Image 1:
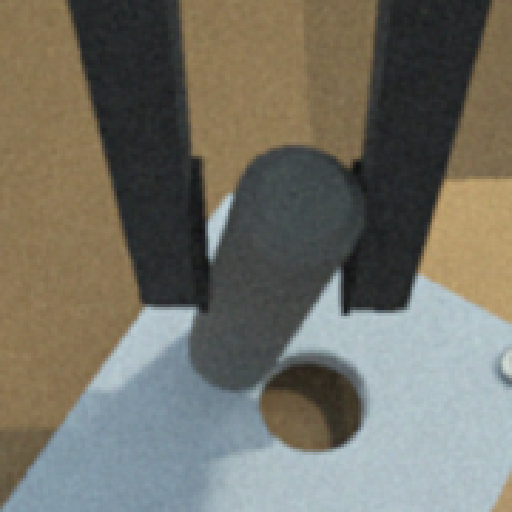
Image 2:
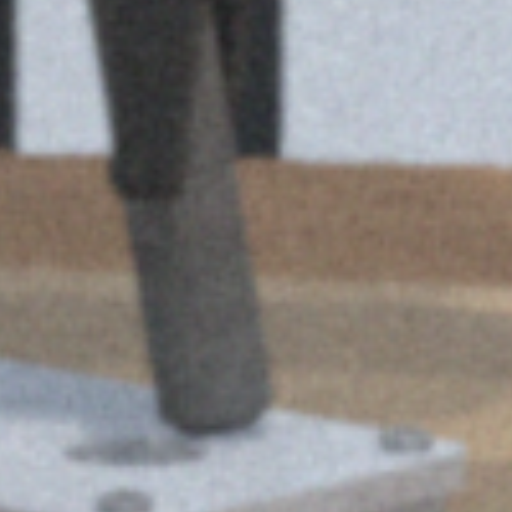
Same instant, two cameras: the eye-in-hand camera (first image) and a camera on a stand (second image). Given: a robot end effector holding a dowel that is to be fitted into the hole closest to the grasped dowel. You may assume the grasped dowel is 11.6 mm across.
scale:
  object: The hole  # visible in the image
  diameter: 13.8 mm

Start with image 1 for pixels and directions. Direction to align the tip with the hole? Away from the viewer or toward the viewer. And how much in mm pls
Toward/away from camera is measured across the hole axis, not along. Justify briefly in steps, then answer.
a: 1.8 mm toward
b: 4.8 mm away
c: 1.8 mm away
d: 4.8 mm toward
Image 1: tip at (231, 349), hole at (313, 400)
Image 2: tip at (220, 424), hole at (134, 450)
Let g be the gap along the axis, d the offset away from image 1's camera, and s the offset to the right in image 1
s ≈ -11.2 mm
In image 1 it looks 3.6 mm out along the axis: 0.4 g + 0.91 d + 0.1 s = 3.6
In image 2 it looks 2.7 mm out along the axis: 0.98 g - 0.07 d - 0.19 s = 2.7
Solving: g = 0.9 mm, d = 4.8 mm
So: d
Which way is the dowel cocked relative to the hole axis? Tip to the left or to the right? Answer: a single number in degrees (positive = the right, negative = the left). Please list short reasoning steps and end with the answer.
Tip at (231, 349)
30 mm back along its center line: (270, 267)
If it were straight, that would be at (239, 224)
The difference has a component of 38.0 px to the right
At about 9.92 px/mm, that's 38.0 / 9.92 = 3.8 mm
Its top leans asin(3.8 / 30) = 7° that way, so its tip points to the left
So: -7
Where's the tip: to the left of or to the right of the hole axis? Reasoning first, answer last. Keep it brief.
Tip at (231, 349), hole at (313, 400)
Gap along the axis ≈ 0.9 mm
Pushed straight in, it lands at (231, 352)
Its miss has a component of 88.6 px to the left
Scale that way ≈ 7.91 px/mm
Offset = 88.6 / 7.91 = 11.2 mm
So: left
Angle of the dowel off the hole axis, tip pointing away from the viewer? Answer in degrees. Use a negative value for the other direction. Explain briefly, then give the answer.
Tip at (231, 349)
30 mm back along its center line: (270, 267)
If it were straight, that would be at (239, 224)
The difference has a component of 35.2 px toward the viewer
At about 8.49 px/mm, that's 35.2 / 8.49 = 4.1 mm
Its top leans asin(4.1 / 30) = 8° that way, so its tip points away from the viewer
So: 8
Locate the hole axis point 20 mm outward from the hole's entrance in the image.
(331, 329)
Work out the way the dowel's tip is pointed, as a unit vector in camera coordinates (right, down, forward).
[-0.14, 0.25, 0.96]
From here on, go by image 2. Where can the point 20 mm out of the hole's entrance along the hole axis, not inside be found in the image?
(136, 248)
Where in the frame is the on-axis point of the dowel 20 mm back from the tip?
(187, 231)
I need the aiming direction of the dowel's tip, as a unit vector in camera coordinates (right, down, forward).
[0.12, 0.95, 0.27]
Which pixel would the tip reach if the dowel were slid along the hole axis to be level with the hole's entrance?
(220, 433)
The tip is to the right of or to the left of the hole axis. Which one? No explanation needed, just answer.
right
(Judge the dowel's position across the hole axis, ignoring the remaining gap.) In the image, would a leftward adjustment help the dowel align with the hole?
Yes
